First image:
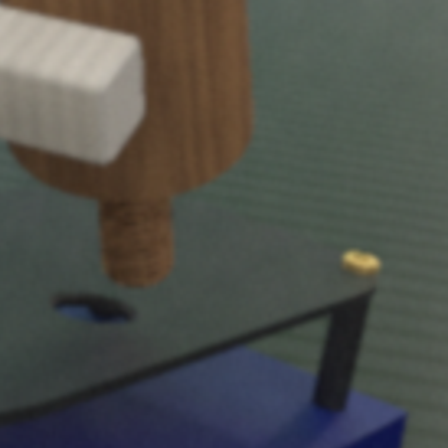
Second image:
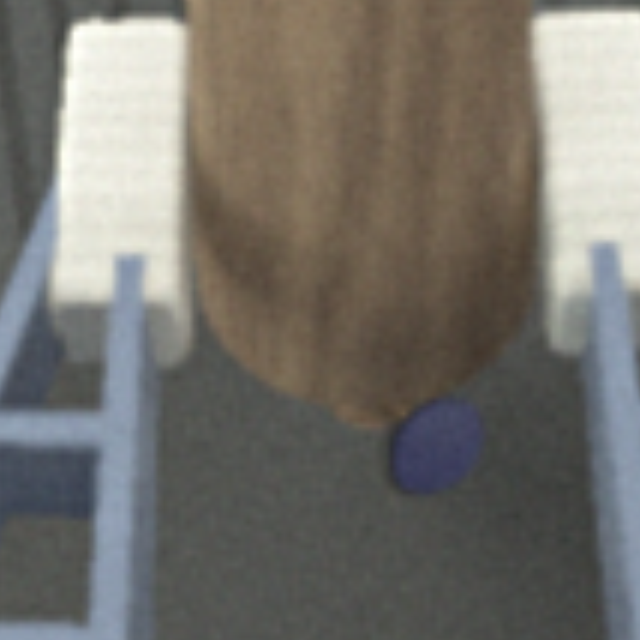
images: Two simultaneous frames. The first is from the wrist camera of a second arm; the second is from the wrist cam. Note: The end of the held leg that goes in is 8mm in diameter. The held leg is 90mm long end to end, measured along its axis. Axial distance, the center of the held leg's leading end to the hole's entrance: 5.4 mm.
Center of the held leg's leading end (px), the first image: [137, 264]
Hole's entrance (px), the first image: [93, 307]
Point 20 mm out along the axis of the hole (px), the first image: [125, 131]
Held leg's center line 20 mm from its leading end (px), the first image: [129, 119]
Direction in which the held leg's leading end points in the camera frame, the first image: [-0.01, 0.74, 0.67]
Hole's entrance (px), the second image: [431, 441]
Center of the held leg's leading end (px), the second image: [371, 387]
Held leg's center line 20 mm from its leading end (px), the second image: [367, 258]
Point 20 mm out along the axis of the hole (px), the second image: [302, 336]
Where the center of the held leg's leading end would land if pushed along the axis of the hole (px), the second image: [403, 413]
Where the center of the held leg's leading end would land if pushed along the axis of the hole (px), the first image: [129, 310]

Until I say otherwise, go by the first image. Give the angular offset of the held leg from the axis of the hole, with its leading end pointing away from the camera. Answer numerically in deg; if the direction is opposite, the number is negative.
27

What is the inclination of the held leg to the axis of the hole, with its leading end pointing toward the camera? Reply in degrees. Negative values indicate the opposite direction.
-27

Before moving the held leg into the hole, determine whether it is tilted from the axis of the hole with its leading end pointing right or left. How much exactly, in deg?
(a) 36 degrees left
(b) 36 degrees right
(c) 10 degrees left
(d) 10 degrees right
d

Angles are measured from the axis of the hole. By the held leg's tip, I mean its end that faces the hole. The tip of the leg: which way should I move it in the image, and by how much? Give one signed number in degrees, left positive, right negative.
10°

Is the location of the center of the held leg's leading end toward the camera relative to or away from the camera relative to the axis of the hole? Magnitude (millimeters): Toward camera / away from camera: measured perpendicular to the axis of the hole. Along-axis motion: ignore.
Away, 1.2 mm

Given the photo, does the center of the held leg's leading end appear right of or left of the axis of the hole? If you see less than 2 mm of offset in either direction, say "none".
Right

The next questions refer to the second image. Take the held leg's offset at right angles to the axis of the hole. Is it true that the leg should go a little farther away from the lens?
No

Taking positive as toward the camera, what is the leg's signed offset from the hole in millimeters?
-4.0 mm
